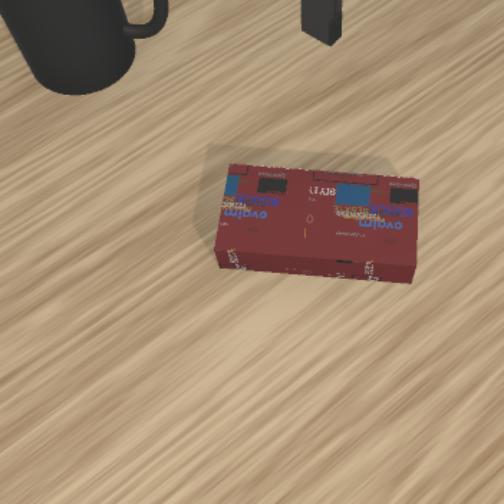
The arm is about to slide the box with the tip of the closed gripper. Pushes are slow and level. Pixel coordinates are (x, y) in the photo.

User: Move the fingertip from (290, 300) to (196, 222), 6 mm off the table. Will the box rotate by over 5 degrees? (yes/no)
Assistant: yes
